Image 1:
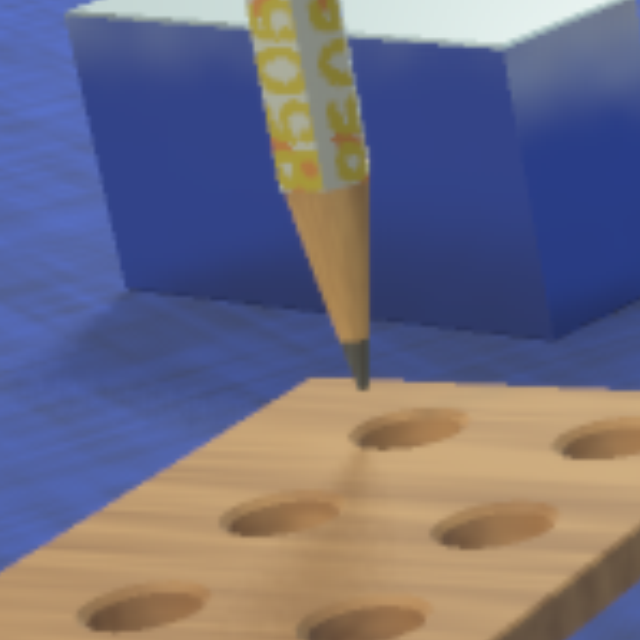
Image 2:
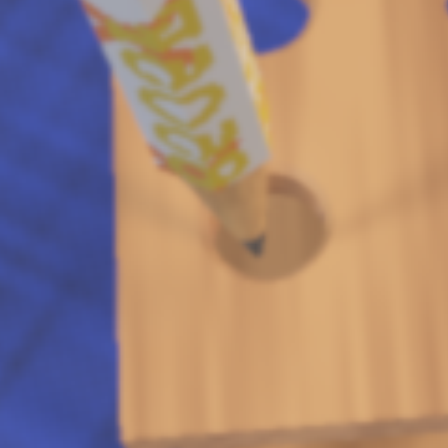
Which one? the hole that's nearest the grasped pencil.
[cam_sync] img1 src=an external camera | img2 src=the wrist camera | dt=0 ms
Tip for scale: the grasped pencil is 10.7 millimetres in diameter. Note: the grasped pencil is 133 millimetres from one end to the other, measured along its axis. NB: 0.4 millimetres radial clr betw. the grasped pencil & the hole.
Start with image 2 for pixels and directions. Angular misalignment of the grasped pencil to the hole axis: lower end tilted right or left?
Right

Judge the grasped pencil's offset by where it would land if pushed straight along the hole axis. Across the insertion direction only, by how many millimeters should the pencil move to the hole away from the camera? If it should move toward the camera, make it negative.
+5 mm

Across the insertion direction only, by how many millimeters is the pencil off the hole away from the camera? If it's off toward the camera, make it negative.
-5 mm
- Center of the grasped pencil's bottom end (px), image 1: (363, 389)
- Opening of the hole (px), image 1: (409, 428)
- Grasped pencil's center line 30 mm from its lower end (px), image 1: (313, 114)
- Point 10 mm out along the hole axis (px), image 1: (392, 340)
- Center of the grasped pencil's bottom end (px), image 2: (257, 251)
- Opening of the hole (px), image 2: (266, 221)
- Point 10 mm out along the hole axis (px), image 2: (254, 172)
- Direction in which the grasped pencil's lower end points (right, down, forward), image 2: [-0.01, 0.31, 0.95]
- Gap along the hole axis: 4 mm
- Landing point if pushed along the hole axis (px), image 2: (262, 269)
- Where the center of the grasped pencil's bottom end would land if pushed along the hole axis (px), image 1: (370, 424)
